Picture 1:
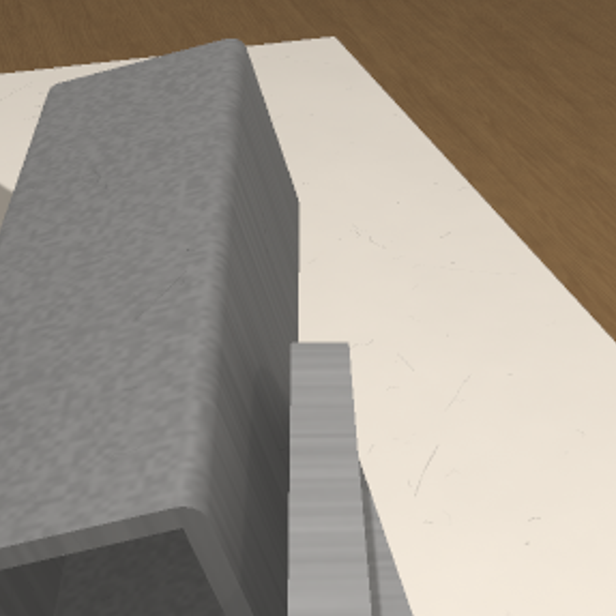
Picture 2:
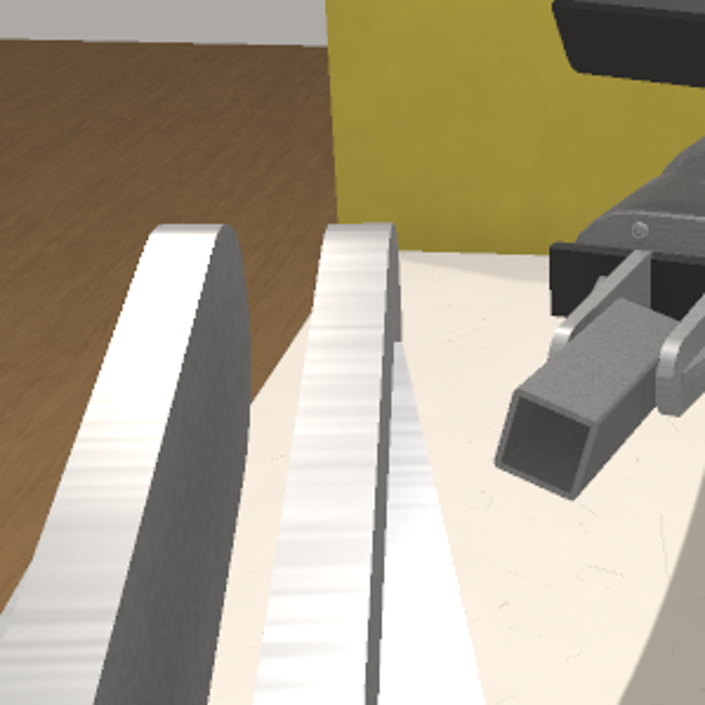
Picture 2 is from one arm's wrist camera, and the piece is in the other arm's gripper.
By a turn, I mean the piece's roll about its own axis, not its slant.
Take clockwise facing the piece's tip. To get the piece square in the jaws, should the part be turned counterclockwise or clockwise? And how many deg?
counterclockwise, 16°
